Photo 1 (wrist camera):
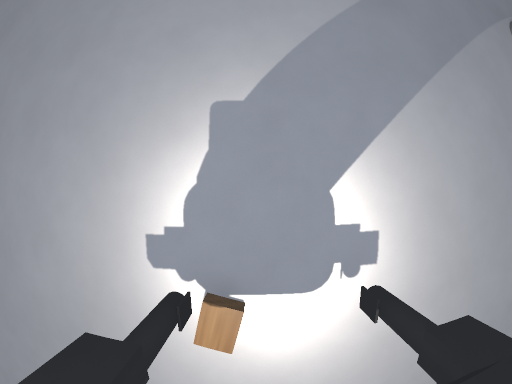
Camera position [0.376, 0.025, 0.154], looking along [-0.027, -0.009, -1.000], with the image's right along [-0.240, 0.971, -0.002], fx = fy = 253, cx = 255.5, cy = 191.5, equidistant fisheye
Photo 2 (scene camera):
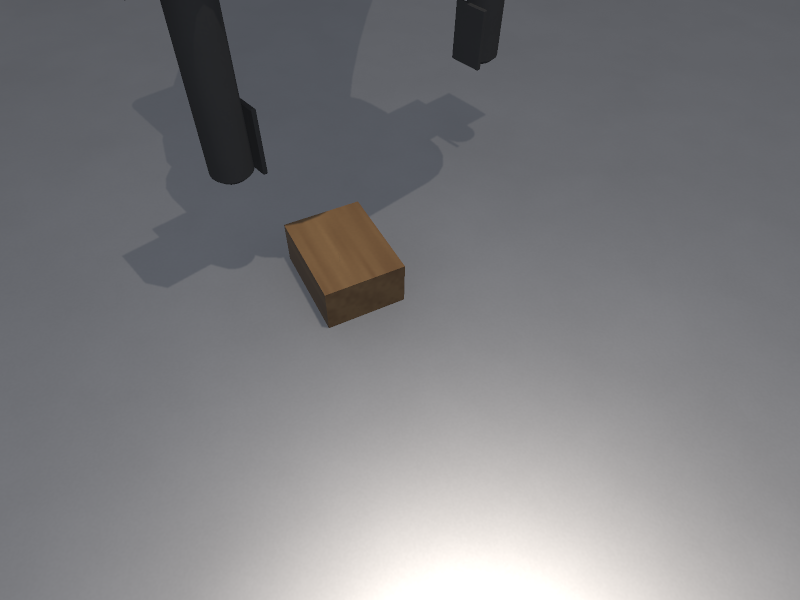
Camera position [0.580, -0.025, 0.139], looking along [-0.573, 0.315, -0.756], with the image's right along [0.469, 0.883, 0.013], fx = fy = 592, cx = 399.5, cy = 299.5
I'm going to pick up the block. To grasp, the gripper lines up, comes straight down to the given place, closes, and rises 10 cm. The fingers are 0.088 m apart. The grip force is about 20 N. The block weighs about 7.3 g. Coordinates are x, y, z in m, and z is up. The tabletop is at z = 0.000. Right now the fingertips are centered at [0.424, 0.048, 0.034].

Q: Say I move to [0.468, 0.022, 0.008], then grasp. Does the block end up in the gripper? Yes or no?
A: Yes
